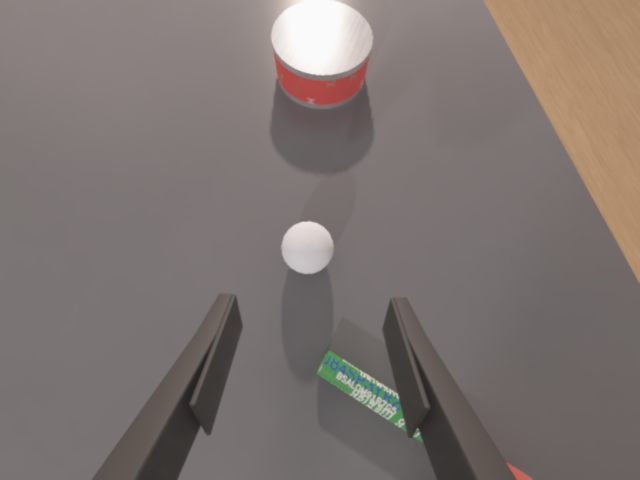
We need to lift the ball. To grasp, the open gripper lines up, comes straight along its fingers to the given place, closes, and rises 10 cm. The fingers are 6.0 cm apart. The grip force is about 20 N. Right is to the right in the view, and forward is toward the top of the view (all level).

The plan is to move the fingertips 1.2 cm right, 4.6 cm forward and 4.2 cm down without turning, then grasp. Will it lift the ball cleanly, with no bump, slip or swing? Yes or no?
No
